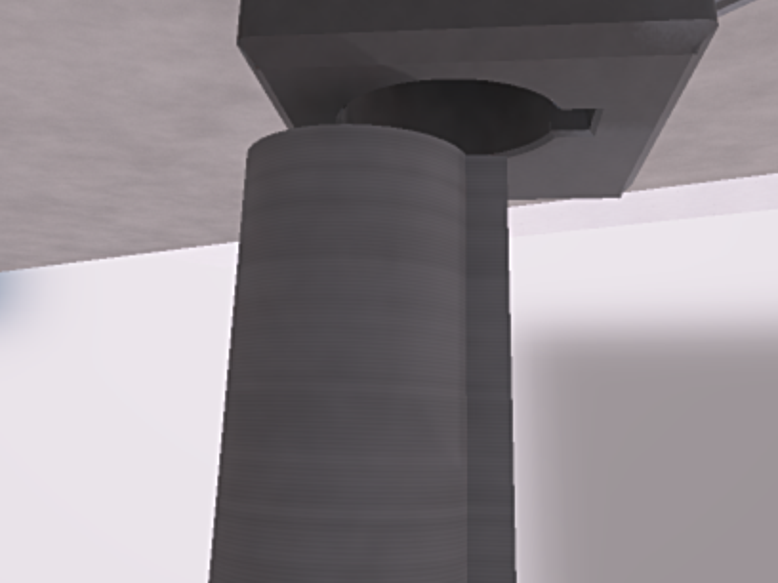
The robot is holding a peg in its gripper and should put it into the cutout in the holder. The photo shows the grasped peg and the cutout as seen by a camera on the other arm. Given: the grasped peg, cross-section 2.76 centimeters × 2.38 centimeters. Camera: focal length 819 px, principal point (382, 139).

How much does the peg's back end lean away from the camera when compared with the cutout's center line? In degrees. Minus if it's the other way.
1.2

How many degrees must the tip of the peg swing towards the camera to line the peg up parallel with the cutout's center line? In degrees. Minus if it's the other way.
-1.2

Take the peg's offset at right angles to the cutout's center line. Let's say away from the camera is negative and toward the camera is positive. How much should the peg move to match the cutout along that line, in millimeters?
-5 mm

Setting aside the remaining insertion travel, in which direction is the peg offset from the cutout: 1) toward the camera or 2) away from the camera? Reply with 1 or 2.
1

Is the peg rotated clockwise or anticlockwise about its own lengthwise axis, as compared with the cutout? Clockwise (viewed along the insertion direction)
clockwise

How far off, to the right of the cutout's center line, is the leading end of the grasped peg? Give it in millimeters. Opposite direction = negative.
-10

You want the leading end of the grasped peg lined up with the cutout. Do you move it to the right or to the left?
right
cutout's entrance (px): (449, 126)
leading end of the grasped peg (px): (357, 163)
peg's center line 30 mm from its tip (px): (345, 461)
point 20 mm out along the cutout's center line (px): (450, 300)
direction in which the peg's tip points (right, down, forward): [0.03, -0.94, 0.34]
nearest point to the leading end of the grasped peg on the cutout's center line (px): (449, 177)
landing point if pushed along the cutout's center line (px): (359, 110)
